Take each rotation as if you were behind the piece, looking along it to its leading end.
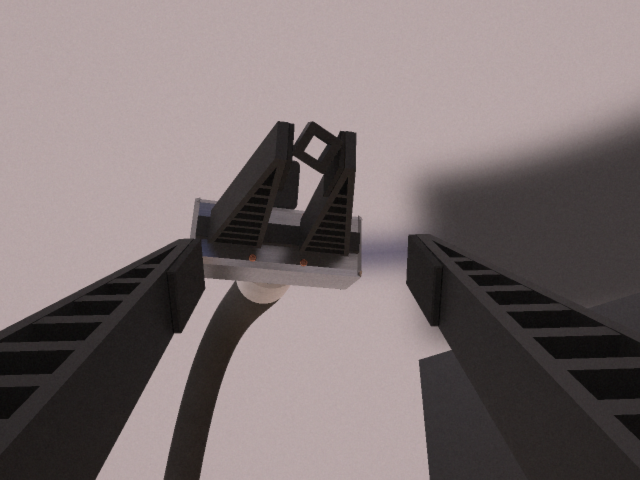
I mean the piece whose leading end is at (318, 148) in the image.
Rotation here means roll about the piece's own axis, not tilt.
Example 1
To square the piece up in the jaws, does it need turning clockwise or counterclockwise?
Clockwise
